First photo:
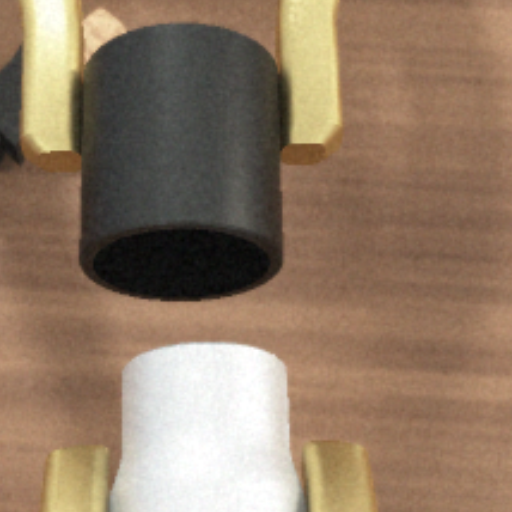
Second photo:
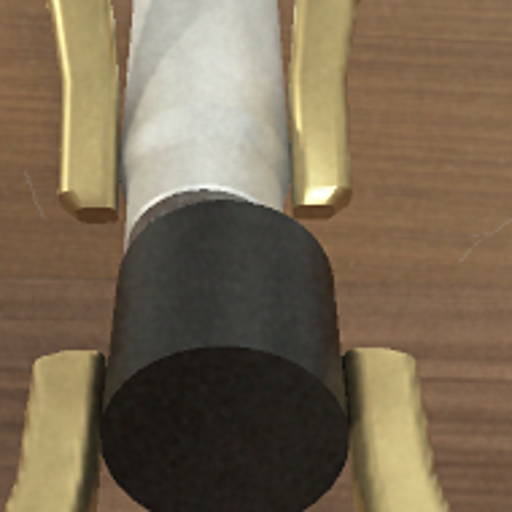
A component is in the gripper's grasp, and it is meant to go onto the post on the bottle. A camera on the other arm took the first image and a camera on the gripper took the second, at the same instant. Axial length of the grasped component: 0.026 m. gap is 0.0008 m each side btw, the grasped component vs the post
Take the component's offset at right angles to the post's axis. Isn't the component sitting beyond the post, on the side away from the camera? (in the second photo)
No
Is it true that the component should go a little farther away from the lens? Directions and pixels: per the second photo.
Yes
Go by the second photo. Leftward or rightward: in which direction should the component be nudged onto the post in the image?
Leftward
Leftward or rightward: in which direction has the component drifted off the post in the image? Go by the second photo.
Rightward
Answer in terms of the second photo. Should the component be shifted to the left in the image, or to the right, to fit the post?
It should be shifted to the left.
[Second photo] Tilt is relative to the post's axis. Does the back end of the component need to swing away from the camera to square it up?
Yes
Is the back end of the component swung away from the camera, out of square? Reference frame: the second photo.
No
